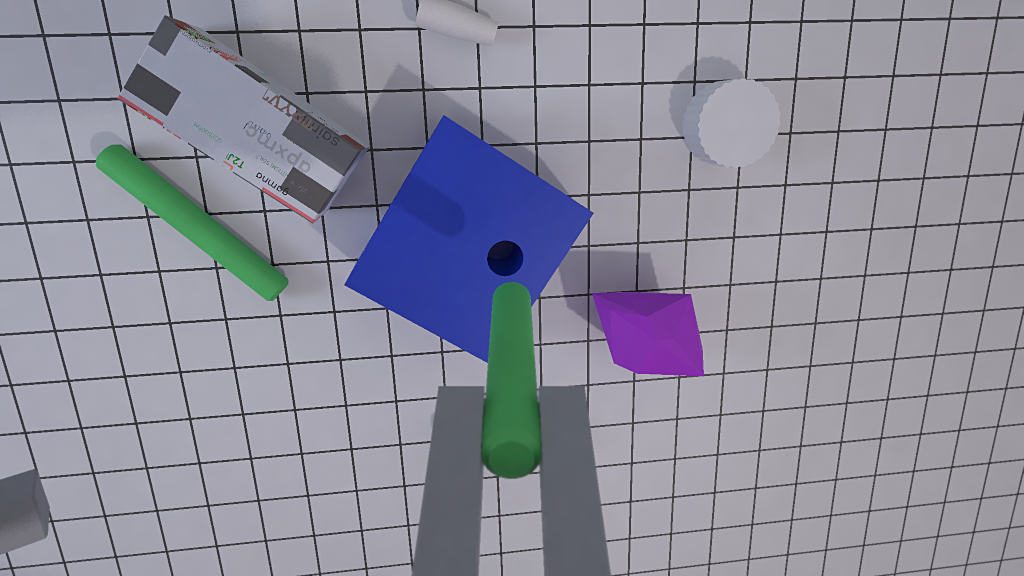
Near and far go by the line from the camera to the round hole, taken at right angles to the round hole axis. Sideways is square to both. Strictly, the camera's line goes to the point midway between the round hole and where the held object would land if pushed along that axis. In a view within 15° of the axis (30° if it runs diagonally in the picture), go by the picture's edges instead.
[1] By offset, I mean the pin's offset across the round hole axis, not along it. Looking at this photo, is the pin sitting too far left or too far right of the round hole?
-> It's sitting too far left.

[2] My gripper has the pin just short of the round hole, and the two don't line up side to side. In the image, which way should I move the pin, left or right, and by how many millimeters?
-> Right, 3.4 mm

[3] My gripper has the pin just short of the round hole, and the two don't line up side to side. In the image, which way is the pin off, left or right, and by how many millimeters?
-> Left, 3.4 mm

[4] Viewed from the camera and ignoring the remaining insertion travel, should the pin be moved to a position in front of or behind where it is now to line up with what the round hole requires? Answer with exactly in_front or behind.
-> in_front

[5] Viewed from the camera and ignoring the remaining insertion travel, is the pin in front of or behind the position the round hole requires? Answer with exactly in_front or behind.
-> behind

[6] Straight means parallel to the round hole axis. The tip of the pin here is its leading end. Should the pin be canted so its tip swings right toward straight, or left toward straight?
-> Left

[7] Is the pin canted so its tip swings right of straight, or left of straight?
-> Right

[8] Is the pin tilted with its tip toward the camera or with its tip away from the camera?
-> It's tilted 3.2° with its tip toward the camera.

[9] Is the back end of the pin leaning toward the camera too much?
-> No
